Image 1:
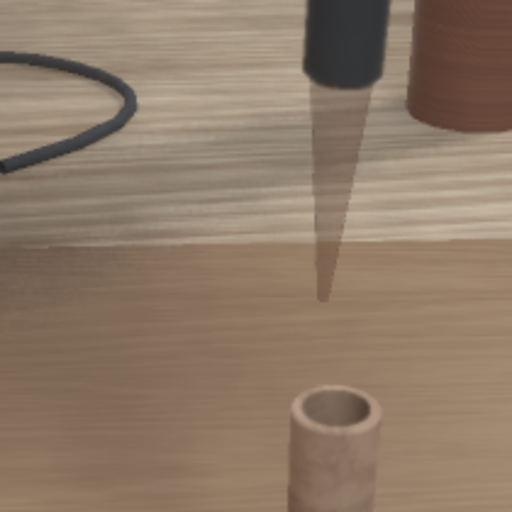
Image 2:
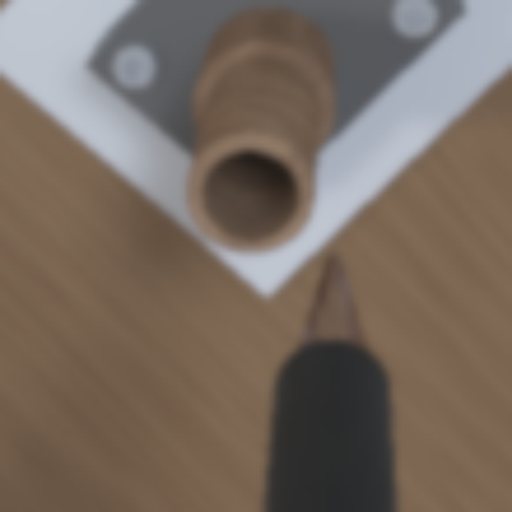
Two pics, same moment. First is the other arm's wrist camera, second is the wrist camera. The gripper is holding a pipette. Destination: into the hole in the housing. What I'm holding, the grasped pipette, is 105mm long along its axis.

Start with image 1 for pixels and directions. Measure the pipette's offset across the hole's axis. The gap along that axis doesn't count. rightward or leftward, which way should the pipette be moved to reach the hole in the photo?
rightward
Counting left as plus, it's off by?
3.1 mm
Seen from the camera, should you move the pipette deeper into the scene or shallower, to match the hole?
Deeper
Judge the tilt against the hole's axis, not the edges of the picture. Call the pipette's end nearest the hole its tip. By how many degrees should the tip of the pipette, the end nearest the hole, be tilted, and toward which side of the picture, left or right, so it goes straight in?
2° to the right
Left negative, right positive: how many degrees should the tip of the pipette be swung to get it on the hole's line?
2°
